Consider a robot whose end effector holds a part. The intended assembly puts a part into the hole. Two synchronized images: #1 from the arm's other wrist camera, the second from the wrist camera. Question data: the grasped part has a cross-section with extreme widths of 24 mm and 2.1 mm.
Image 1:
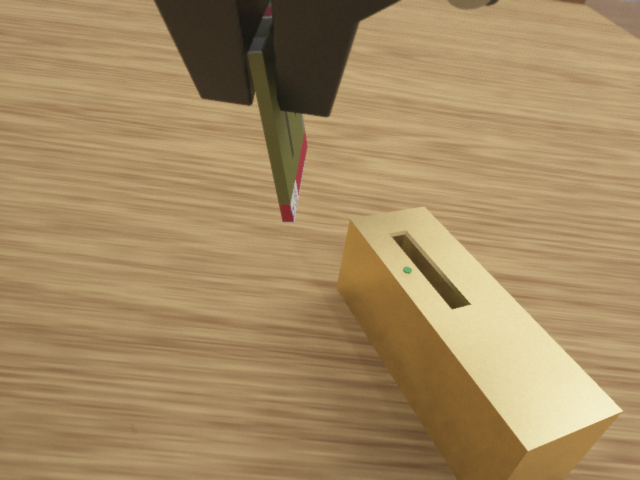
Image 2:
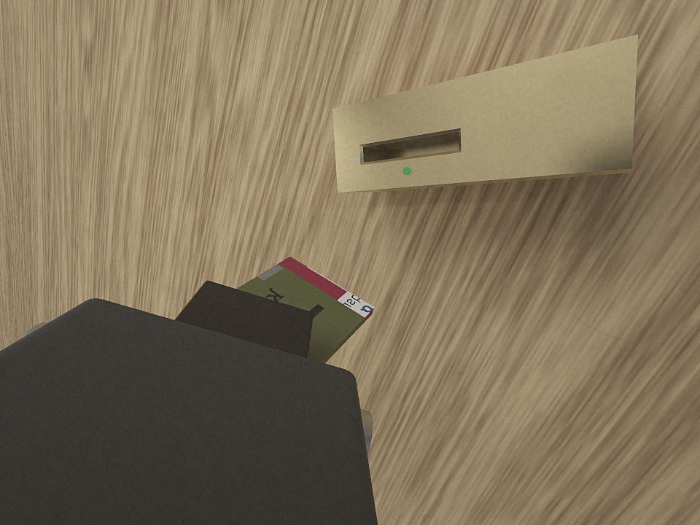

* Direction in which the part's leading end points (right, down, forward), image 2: [0.54, -0.39, 0.75]
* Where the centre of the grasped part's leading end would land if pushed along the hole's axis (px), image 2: (375, 268)
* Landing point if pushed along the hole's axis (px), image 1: (287, 261)
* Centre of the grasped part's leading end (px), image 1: (296, 182)
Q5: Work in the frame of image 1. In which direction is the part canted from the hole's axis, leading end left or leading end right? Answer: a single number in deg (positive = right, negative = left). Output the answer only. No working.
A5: +11.4
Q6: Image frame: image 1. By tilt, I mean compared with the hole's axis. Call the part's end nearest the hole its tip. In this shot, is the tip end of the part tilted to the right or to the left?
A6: It's tilted to the right.
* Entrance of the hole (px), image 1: (427, 266)
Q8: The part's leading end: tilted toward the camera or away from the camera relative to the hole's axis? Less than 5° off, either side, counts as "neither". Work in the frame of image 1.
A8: Away
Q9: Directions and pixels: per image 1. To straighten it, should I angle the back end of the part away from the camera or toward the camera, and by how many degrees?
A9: Away from the camera, 8.8 degrees
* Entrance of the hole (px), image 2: (406, 148)
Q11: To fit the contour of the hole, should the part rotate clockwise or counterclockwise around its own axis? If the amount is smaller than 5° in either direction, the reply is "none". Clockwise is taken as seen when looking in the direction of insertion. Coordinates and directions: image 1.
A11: Counterclockwise
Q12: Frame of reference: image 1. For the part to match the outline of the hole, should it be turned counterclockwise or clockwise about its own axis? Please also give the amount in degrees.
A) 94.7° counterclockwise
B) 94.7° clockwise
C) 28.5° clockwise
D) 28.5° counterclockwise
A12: D
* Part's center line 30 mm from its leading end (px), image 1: (270, 30)
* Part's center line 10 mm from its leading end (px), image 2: (303, 304)
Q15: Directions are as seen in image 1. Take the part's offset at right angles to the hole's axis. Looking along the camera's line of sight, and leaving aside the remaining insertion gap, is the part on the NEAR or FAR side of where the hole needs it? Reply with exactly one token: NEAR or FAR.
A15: NEAR
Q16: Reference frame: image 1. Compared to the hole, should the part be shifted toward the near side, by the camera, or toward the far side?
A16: Toward the far side, 9.2 mm.
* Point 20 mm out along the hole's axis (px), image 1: (451, 194)
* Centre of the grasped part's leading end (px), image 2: (330, 283)
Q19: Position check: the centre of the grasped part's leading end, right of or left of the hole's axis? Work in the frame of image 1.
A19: Left
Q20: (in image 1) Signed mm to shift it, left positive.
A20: -31.0 mm
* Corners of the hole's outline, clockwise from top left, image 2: (361, 147), (457, 131), (458, 149), (362, 162)
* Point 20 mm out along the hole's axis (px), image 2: (362, 140)
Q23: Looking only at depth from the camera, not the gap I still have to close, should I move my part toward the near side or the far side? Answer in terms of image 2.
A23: Toward the near side.
